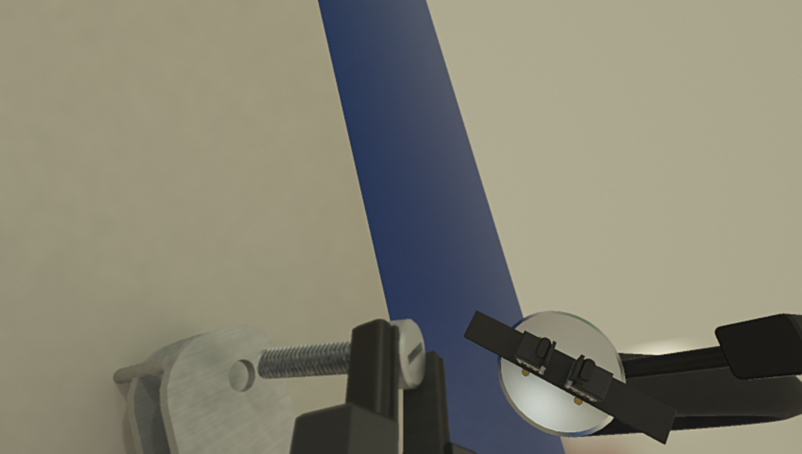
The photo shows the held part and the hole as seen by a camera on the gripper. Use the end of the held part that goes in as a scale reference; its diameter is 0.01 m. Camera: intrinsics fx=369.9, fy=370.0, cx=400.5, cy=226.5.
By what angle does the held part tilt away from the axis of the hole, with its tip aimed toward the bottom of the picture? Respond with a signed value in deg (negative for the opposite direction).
-6.2
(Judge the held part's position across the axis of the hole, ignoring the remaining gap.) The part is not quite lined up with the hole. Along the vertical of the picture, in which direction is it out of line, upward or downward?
Upward
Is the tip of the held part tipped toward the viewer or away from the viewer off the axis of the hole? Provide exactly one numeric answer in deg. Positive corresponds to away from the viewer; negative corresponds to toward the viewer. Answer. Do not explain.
-8.0
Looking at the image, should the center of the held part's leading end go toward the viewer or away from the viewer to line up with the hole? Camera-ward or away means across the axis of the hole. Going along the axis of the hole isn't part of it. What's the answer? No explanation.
toward
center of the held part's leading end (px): (265, 363)
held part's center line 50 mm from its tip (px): (403, 353)
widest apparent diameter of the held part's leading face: 30 px
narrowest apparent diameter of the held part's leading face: 20 px
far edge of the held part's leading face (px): (275, 361)
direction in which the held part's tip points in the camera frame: [-0.92, 0.18, 0.34]
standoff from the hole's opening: 10.9 mm
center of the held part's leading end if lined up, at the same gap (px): (264, 370)
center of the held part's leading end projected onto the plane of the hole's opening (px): (244, 368)
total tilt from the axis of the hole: 10.1°
